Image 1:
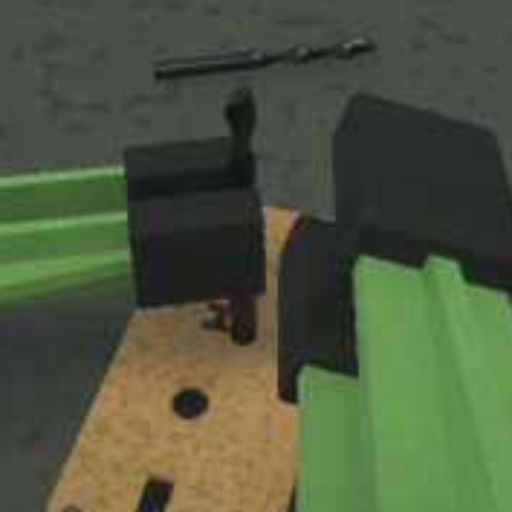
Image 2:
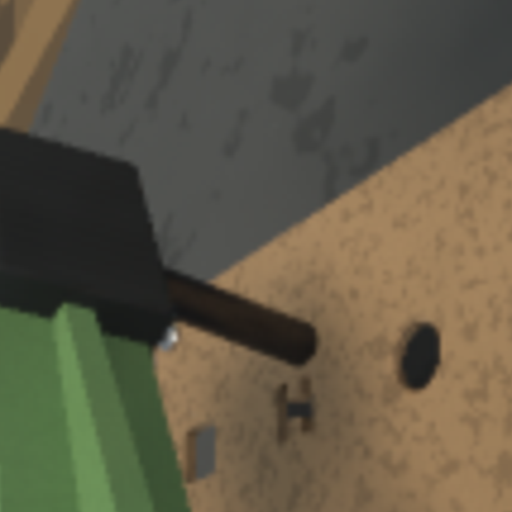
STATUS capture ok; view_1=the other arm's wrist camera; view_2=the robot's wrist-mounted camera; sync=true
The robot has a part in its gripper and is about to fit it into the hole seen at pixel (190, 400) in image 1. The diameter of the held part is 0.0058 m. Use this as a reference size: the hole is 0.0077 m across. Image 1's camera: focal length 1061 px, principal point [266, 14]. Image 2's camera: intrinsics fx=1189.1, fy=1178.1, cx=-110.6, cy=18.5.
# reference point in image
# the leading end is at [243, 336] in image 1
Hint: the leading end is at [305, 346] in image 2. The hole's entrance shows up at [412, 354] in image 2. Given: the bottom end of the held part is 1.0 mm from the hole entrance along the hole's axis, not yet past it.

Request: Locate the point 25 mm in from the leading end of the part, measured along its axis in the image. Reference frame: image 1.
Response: [242, 262]

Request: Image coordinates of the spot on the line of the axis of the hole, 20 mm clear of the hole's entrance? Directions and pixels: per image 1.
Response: [185, 337]

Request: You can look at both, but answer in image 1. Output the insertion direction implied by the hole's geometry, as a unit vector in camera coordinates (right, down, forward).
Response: [0.01, 0.82, 0.58]

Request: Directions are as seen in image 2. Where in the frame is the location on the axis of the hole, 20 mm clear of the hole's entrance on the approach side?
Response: [252, 302]

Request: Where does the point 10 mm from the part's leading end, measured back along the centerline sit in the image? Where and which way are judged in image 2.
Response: [237, 319]

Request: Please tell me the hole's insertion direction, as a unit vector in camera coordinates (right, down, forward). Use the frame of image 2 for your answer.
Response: [0.93, 0.33, 0.17]

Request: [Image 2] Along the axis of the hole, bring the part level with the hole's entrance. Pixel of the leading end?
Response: [312, 348]

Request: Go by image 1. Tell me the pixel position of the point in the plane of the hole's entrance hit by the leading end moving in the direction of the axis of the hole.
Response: [243, 339]

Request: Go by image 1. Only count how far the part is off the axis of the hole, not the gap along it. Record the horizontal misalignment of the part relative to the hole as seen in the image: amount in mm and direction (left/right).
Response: 12 mm right

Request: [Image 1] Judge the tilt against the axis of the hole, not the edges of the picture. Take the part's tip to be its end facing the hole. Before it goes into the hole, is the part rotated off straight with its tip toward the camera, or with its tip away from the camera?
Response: It's rotated with its tip away from the camera.

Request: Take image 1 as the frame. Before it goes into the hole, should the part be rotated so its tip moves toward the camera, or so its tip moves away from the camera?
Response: It should be rotated so its tip moves toward the camera.

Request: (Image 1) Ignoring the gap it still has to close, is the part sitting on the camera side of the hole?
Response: No

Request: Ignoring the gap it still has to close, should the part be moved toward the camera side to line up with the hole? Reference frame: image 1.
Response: Yes
